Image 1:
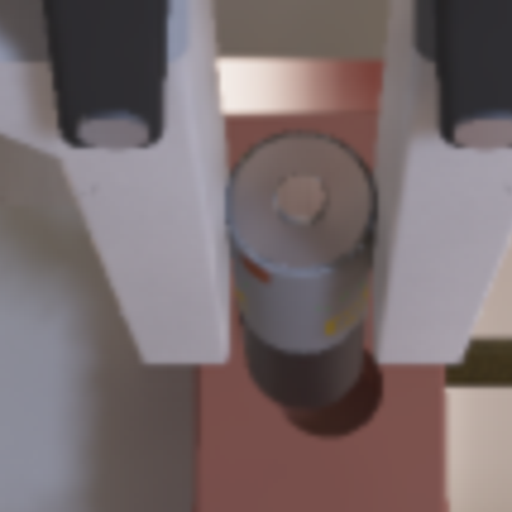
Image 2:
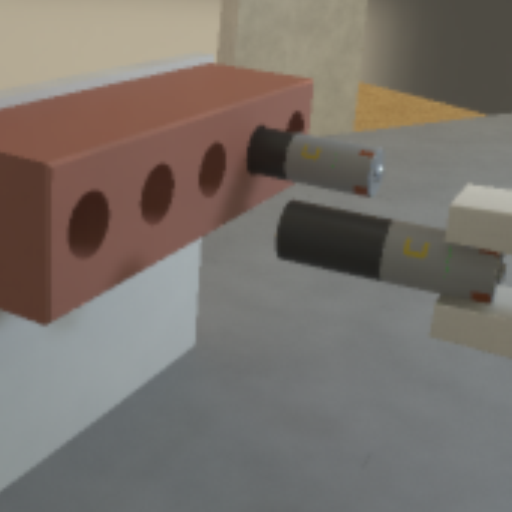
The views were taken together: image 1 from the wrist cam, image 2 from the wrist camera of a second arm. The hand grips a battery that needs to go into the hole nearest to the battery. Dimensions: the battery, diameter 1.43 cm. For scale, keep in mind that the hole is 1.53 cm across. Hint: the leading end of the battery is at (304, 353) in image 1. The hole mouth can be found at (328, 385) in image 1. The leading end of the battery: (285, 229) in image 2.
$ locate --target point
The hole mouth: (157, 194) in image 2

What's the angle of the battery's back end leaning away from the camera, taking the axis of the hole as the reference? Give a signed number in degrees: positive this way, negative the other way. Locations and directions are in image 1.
-3

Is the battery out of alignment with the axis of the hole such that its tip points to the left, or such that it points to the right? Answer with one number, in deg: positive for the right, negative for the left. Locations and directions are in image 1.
0

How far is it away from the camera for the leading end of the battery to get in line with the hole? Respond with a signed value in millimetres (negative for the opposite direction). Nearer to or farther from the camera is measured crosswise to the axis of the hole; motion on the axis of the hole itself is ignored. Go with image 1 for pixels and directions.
6.1

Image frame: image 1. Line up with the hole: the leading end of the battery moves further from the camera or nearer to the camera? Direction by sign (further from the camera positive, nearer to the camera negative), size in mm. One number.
6.1
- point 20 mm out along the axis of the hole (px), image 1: (331, 337)
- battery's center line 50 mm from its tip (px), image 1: (301, 201)
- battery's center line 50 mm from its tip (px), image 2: (499, 273)
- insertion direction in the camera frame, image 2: [-0.92, -0.17, 0.37]
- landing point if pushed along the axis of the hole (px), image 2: (169, 202)
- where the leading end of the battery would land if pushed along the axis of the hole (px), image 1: (303, 426)

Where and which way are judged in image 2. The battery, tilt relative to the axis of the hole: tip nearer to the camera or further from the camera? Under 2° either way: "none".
nearer

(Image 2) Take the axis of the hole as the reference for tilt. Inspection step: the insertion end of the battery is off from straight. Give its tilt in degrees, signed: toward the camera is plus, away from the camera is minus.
3°
